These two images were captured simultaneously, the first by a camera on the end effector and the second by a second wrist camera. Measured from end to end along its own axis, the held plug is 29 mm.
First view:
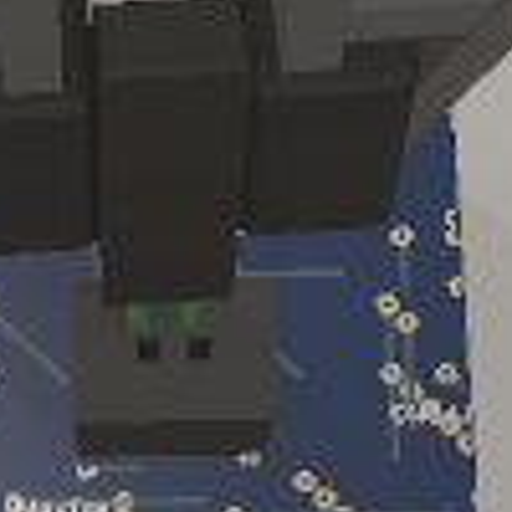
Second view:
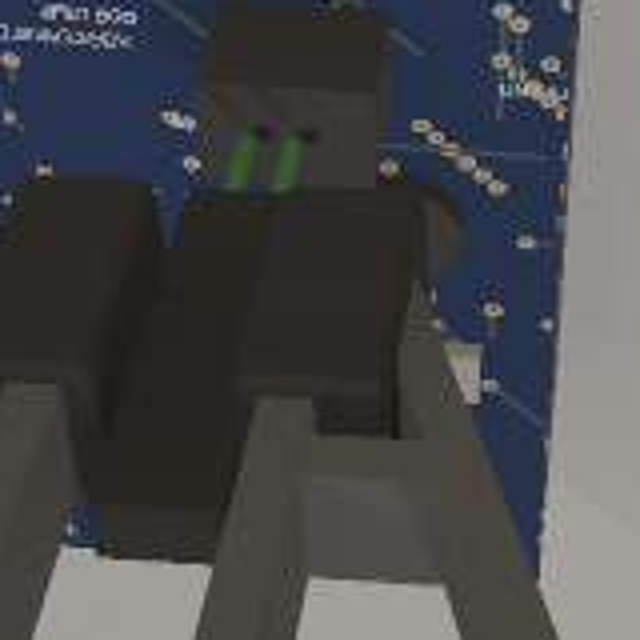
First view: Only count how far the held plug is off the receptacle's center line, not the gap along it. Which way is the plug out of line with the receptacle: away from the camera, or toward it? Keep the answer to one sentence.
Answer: It is out of line away from the camera.
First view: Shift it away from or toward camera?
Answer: Toward
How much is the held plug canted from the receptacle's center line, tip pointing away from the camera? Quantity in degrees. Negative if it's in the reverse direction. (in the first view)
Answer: -7
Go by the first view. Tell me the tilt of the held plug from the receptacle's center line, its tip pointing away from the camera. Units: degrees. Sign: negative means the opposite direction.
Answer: -7
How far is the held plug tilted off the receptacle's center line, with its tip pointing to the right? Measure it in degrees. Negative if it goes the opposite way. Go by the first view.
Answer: +1
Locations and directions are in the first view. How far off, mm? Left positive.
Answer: 0.6 mm
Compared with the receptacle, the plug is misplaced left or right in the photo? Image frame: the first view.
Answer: Left
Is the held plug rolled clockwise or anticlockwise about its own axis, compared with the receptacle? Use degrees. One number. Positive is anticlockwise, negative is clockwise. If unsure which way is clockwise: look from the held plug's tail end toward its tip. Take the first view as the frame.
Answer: +3
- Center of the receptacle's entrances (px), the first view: x=173, y=348
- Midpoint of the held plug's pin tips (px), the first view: x=163, y=322
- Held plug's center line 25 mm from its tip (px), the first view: x=170, y=77
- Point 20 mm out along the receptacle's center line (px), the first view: x=187, y=216
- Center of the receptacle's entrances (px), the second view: x=285, y=136
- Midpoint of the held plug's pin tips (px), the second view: x=270, y=143
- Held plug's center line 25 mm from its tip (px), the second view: x=175, y=477
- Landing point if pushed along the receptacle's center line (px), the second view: x=275, y=124
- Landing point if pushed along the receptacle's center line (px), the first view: x=162, y=331
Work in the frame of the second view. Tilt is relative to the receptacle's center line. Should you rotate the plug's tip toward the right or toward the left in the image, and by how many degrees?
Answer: Toward the left, 2°
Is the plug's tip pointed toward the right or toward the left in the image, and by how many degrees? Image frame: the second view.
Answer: Toward the right, 2°
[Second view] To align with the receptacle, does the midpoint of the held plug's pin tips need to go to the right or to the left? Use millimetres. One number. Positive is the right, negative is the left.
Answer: +0.7
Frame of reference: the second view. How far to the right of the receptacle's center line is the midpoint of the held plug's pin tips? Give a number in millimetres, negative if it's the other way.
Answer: -0.7
